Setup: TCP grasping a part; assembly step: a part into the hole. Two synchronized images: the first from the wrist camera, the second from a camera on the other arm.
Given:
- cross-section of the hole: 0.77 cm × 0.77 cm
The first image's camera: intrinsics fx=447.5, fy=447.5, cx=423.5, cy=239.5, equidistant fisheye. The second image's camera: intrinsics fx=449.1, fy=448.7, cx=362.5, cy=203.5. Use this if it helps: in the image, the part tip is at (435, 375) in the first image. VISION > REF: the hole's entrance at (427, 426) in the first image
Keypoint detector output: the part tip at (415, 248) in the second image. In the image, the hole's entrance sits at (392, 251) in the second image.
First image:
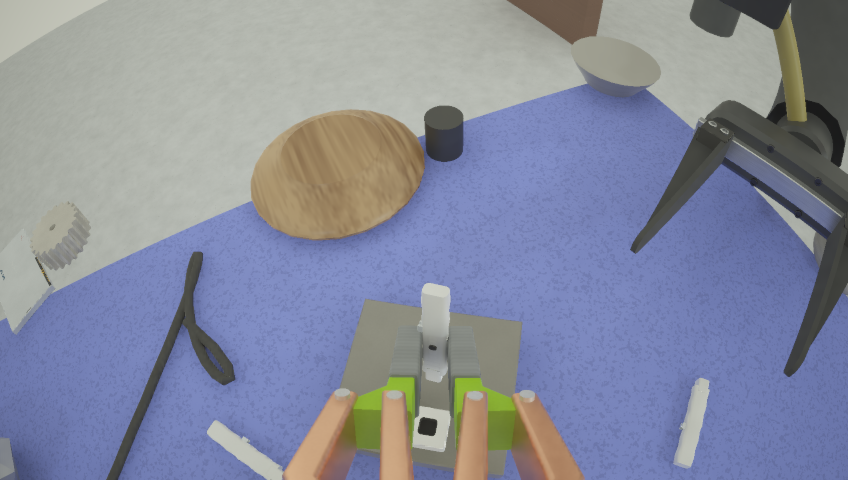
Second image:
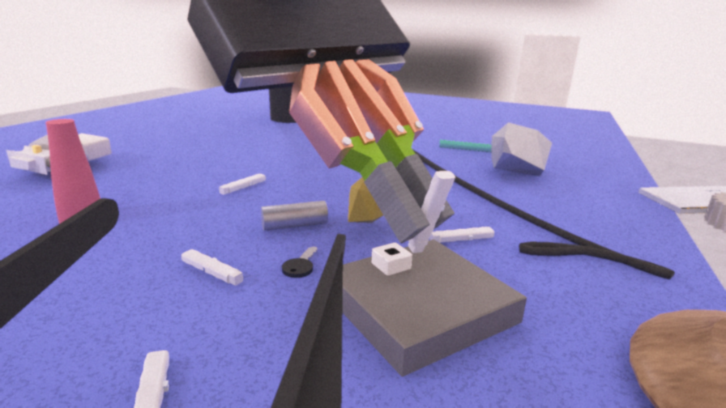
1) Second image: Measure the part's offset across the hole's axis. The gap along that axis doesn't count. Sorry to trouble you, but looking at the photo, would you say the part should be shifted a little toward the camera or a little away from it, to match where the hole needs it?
away
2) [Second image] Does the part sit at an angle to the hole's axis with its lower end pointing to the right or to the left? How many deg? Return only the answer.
13 degrees left
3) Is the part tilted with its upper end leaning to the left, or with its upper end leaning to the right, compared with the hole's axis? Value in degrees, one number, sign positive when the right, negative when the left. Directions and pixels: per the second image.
13
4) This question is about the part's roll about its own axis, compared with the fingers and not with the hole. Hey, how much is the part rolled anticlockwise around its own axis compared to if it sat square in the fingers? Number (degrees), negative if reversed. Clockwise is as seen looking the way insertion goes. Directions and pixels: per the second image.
-17
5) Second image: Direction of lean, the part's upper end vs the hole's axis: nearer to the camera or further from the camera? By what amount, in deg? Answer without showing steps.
14 degrees nearer
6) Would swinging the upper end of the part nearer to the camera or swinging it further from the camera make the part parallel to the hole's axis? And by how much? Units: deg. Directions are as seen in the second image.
14 degrees further
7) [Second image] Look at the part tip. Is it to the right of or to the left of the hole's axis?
Right
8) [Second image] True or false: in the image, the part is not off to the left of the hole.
True
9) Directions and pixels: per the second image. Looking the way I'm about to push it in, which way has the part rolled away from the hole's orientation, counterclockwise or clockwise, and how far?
Clockwise, 7°.
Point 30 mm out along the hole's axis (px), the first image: (424, 410)
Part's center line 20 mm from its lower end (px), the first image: (435, 345)
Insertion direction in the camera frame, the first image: [0.05, 0.58, 0.81]
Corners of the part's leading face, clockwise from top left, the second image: (407, 244), (417, 243), (423, 252), (412, 253)
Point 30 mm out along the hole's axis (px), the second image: (395, 204)
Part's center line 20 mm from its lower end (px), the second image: (426, 220)
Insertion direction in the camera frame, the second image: [-0.03, 0.92, 0.38]
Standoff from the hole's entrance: 11.5 mm
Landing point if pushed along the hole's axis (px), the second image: (413, 266)
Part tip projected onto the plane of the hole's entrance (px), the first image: (435, 383)
